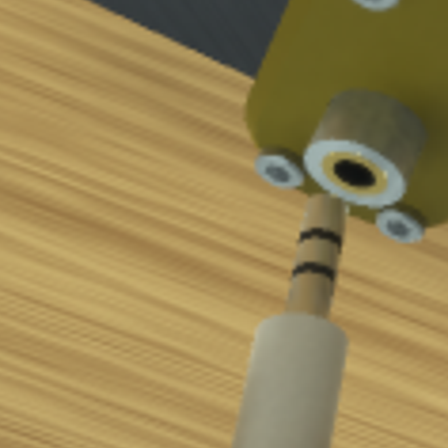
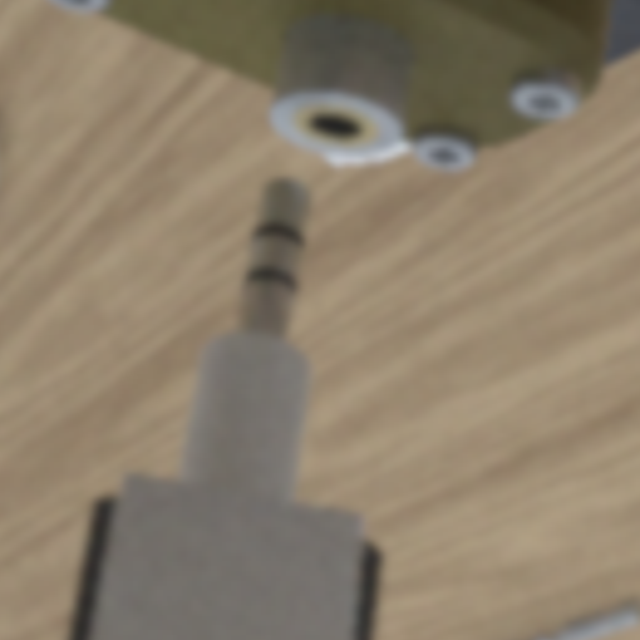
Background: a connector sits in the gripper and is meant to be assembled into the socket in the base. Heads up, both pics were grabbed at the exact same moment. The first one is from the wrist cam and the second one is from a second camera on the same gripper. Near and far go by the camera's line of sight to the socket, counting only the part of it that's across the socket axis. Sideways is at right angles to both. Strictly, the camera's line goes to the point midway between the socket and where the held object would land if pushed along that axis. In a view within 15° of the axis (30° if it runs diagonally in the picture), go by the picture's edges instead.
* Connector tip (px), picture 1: (328, 201)
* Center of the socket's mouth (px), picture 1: (354, 173)
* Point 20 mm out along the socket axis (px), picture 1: (267, 360)
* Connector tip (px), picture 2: (287, 187)
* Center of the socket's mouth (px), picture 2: (335, 125)
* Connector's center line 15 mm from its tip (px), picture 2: (254, 378)
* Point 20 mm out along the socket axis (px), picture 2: (290, 404)
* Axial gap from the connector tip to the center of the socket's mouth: 5.2 mm
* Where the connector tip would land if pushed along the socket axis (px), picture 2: (300, 118)
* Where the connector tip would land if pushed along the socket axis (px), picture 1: (350, 156)
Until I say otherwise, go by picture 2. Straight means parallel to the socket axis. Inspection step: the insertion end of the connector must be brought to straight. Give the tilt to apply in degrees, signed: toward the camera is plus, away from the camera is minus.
12°
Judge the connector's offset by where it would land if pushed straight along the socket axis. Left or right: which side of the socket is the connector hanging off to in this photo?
left
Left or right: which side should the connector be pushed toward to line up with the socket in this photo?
right
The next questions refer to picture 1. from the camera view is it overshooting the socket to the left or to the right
to the left
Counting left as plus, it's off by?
1.0 mm
